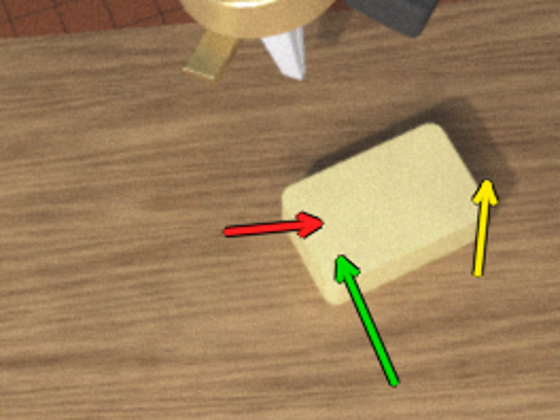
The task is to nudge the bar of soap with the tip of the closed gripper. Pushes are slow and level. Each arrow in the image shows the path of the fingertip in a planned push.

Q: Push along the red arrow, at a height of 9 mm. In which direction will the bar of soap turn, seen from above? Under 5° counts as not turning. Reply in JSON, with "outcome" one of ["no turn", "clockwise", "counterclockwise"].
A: {"outcome": "no turn"}

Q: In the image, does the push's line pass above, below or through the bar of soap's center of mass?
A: Through it

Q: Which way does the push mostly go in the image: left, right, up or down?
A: right

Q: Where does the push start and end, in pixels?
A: From (227, 231) to (318, 223)
